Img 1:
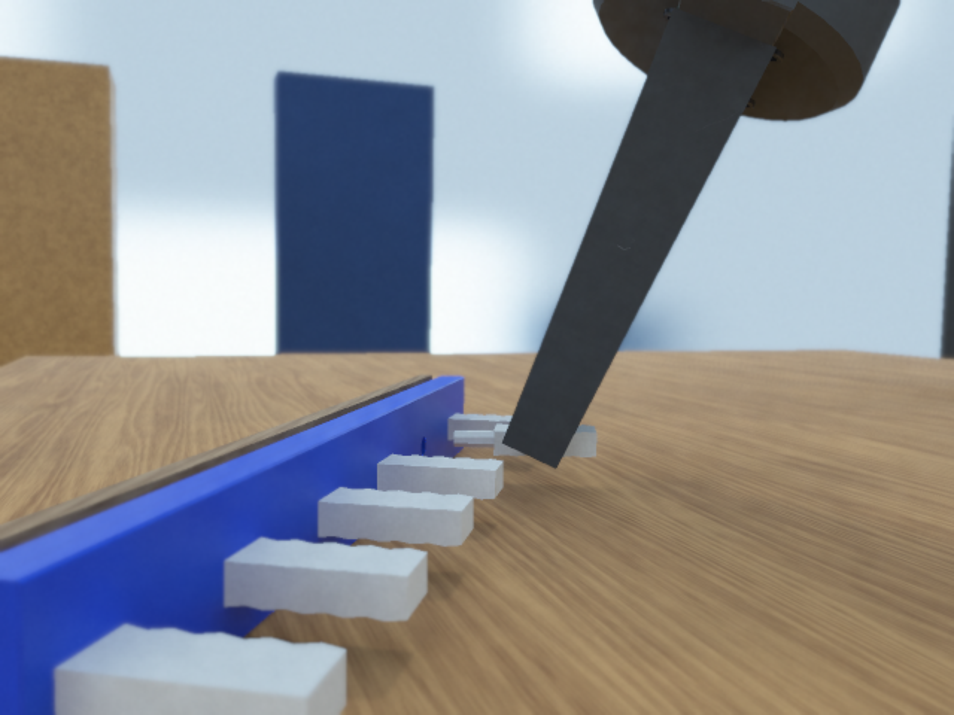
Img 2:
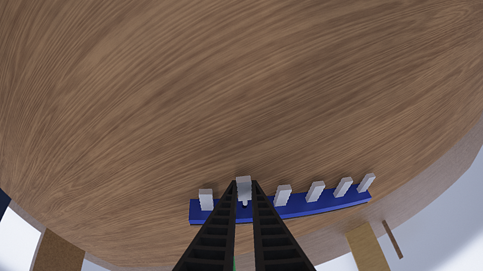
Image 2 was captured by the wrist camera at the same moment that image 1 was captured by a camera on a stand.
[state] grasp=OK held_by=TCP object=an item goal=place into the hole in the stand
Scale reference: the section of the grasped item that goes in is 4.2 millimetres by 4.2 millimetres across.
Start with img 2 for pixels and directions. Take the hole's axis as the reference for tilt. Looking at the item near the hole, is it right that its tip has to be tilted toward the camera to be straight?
Yes
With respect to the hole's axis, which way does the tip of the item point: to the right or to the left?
Right
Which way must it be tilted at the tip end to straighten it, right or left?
left
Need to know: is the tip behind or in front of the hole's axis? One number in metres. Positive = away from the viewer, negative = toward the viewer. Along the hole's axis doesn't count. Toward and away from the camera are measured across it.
-0.002
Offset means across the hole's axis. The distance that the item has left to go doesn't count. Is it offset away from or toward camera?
Toward
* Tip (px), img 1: (454, 438)
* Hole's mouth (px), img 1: (423, 446)
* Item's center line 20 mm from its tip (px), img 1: (528, 439)
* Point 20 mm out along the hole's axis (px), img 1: (496, 449)
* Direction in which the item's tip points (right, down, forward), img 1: [-1.00, -0.01, 0.08]
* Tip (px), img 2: (245, 203)
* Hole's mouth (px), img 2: (244, 206)
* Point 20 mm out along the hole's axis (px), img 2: (245, 194)
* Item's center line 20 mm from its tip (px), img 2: (244, 191)
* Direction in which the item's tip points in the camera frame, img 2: [0.04, 0.79, 0.61]
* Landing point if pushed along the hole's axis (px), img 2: (244, 208)
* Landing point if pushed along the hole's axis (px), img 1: (423, 437)
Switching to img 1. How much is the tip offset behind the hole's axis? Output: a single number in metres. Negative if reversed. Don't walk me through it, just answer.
0.000
